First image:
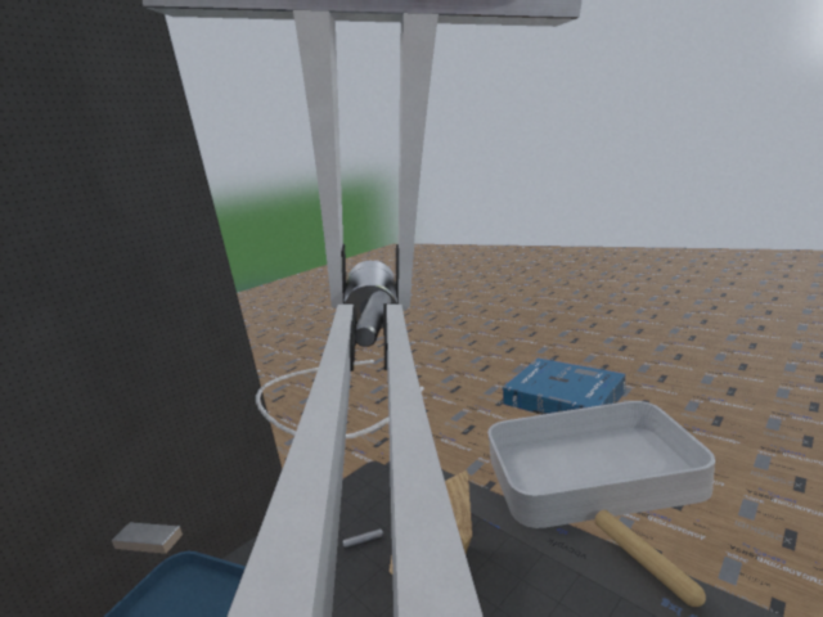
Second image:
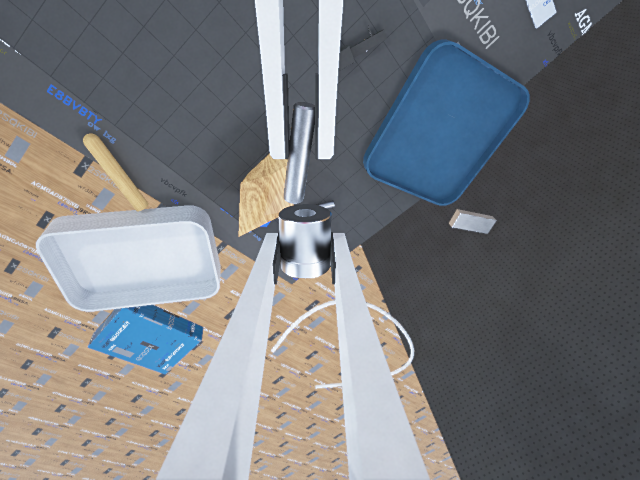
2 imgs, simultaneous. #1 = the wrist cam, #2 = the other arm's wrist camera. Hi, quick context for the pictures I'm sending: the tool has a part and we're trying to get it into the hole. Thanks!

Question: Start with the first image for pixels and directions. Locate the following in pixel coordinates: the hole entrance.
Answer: [370, 308]
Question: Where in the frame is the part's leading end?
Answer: [380, 300]
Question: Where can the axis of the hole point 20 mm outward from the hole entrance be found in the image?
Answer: [369, 335]
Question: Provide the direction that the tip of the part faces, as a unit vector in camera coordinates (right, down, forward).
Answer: [0.10, -0.35, 0.93]
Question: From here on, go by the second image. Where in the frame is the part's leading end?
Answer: [293, 199]
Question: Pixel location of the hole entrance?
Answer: [305, 212]
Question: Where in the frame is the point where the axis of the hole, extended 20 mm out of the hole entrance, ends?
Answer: [304, 161]
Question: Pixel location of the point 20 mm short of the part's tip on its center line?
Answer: [300, 146]
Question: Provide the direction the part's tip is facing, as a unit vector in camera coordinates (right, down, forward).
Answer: [-0.15, 0.82, 0.55]
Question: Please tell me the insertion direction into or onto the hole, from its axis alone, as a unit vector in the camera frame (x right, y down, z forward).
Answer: [0.00, 0.90, 0.44]
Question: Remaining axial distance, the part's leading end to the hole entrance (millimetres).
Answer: 8 mm
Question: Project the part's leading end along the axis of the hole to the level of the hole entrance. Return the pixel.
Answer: [293, 220]
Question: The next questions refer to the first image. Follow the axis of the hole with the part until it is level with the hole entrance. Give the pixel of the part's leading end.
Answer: [380, 290]
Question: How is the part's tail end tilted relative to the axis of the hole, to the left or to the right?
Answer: left
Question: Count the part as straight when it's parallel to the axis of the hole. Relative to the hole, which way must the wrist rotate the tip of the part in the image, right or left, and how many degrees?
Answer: Left, 9 degrees
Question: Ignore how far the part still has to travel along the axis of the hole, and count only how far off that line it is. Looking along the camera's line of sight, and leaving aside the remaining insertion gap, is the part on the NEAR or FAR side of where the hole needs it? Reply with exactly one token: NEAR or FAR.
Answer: NEAR
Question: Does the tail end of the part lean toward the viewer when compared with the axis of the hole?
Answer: yes
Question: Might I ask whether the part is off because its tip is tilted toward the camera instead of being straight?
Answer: No
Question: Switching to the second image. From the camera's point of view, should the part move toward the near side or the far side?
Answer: Toward the far side.
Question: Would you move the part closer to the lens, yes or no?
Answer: No
